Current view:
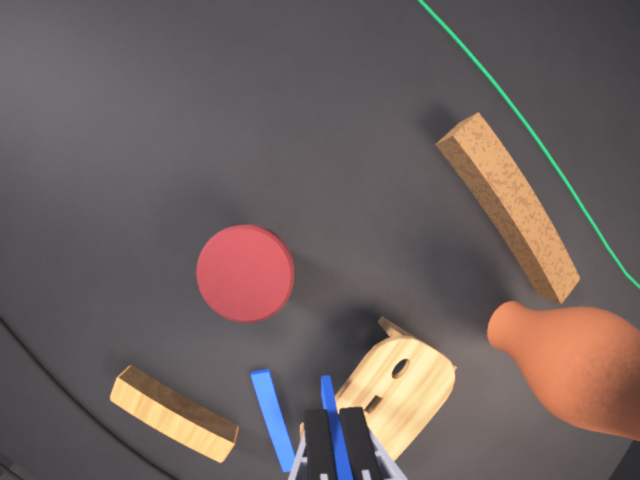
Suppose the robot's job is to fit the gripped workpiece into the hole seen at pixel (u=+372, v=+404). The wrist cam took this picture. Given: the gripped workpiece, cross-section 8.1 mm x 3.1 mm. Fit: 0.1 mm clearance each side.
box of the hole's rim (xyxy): [363, 395, 382, 414]
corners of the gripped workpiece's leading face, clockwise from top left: (321, 375), (329, 375), (329, 393), (321, 394)
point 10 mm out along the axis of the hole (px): (378, 418)
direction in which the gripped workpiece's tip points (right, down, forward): [-0.08, -0.11, 0.99]
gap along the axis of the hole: 3.7 mm
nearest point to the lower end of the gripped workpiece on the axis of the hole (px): (374, 409)
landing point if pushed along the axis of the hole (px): (324, 380)

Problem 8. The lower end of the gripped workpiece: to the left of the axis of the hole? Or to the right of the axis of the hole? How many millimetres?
left, 14.6 mm

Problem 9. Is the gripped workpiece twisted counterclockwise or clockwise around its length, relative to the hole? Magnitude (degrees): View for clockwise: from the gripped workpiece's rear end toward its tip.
counterclockwise, 34°

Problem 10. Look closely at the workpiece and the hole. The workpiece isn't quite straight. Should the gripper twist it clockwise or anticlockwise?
clockwise

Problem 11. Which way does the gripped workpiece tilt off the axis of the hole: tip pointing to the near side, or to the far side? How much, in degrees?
near side, 2°

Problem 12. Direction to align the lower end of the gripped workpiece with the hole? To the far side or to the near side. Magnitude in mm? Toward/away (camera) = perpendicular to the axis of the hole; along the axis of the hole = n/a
far side, 17.7 mm

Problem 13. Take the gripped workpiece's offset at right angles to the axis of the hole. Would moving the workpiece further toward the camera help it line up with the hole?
No
